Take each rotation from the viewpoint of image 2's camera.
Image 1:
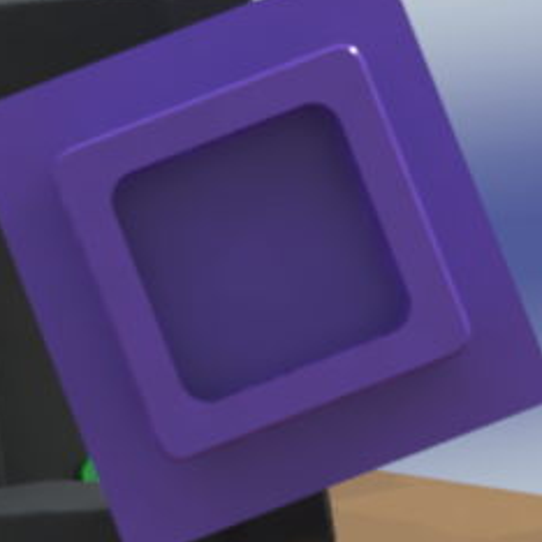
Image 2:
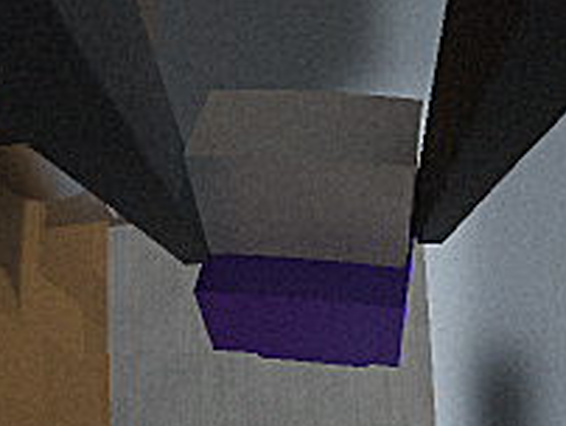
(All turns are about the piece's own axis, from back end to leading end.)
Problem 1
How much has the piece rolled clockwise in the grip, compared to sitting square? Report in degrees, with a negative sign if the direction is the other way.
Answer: 12.8
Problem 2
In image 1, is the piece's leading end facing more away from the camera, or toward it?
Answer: Toward
